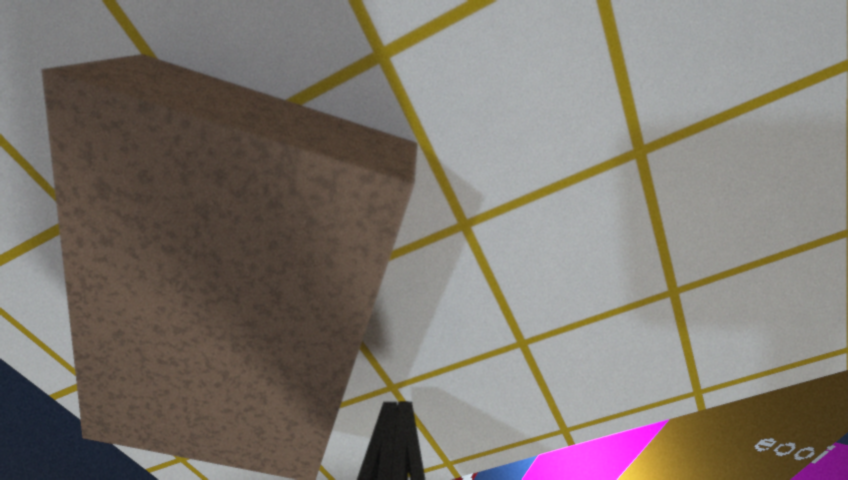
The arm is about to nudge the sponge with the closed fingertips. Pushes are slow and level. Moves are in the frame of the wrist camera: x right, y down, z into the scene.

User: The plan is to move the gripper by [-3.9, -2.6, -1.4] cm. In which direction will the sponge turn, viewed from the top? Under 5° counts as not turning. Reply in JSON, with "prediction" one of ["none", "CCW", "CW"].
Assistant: {"prediction": "CW"}

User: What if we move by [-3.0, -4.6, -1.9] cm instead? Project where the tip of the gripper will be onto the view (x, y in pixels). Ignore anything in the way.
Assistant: [271, 256]

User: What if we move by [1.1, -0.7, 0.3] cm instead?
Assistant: [438, 390]

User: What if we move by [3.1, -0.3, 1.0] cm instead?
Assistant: [499, 394]

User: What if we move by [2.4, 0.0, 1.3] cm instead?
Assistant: [477, 398]

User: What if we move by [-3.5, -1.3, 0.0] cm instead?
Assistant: [277, 369]
